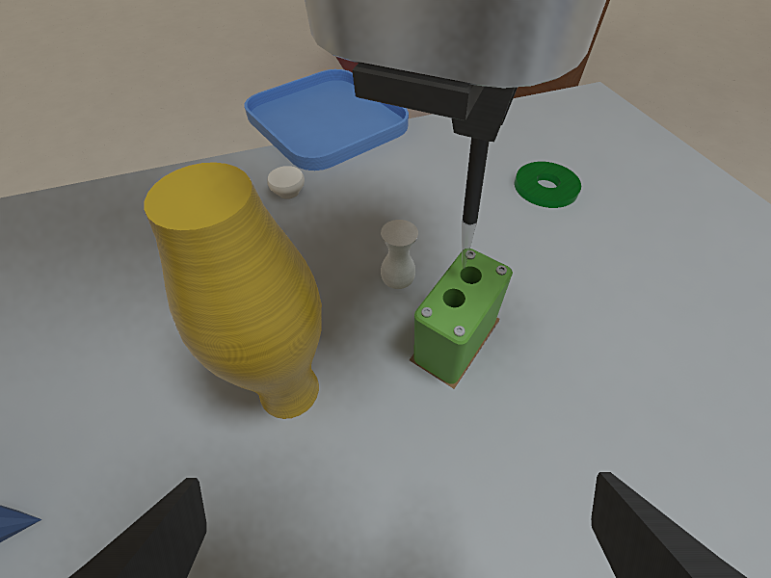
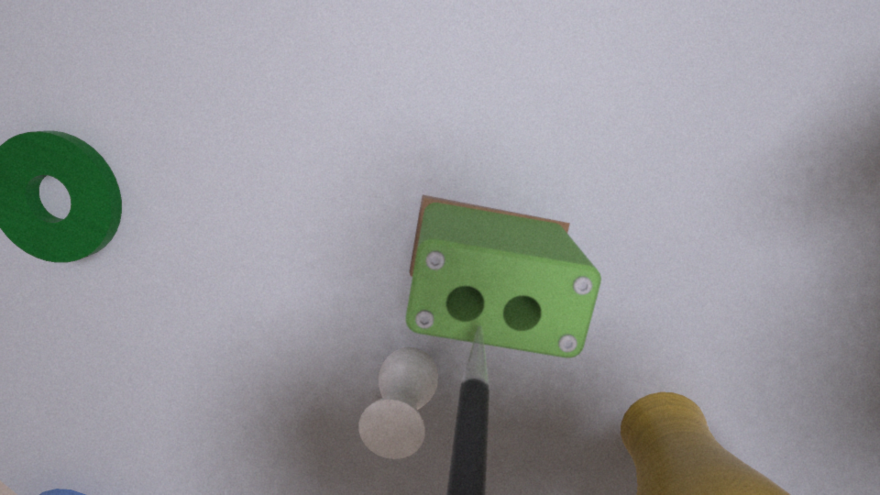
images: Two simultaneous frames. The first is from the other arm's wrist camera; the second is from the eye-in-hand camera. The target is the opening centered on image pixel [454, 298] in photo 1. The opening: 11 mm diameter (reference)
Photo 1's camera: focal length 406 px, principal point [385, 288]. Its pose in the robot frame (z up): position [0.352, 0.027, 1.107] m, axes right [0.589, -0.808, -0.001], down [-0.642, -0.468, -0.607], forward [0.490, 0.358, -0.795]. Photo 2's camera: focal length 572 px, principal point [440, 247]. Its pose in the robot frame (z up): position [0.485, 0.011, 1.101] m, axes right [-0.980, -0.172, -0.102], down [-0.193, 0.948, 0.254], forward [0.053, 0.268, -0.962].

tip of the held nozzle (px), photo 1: [463, 268]
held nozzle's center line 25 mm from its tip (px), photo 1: [468, 229]
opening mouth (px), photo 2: [522, 313]
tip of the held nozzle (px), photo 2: [479, 327]
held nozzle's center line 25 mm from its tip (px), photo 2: [475, 377]
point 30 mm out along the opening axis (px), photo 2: [538, 362]
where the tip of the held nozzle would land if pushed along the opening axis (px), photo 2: [478, 315]
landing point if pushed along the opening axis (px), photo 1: [461, 278]
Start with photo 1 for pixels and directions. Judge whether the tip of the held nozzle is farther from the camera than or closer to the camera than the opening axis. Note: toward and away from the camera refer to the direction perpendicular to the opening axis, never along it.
farther
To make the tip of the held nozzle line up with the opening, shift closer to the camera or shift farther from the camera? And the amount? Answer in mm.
12 mm closer
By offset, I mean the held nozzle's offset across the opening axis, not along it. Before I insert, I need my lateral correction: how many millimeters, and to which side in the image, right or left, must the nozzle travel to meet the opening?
2 mm, left
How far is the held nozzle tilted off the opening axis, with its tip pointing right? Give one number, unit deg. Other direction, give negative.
2
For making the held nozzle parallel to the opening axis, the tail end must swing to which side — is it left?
no
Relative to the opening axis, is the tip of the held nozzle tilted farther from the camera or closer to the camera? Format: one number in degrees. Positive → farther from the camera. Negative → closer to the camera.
-6
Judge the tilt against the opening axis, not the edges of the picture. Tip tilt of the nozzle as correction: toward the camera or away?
As correction, the tip should be tilted 6° away from the camera.
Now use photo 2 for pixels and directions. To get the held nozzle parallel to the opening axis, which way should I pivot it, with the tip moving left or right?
left
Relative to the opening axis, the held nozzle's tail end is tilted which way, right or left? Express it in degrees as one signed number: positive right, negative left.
-6
